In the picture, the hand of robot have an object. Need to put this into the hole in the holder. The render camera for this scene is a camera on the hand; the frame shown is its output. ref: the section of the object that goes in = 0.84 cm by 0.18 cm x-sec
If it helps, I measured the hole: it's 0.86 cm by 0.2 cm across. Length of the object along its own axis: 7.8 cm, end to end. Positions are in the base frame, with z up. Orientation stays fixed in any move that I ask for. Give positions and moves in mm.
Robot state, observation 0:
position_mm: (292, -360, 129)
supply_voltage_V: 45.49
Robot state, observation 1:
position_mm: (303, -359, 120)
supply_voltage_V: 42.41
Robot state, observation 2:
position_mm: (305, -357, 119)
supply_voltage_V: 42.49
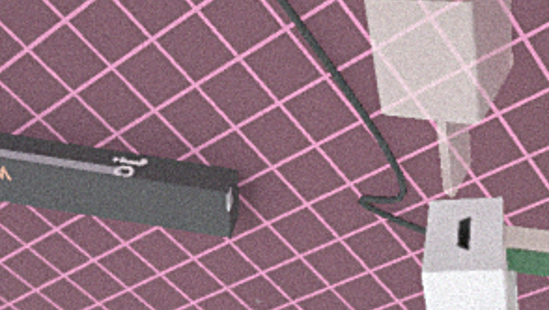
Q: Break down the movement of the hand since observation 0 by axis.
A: (13, 3, -10)
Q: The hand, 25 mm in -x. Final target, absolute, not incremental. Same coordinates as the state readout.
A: (280, -357, 119)
